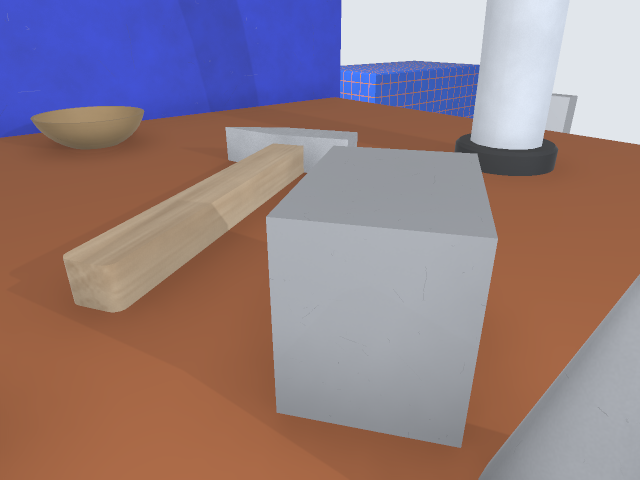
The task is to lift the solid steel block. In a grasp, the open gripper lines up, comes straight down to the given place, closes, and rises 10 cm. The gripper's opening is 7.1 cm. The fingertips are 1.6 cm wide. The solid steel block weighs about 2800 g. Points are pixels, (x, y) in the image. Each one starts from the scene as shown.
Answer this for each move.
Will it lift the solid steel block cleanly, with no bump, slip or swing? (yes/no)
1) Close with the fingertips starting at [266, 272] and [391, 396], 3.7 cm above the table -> no
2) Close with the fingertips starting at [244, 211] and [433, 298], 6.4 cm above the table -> no
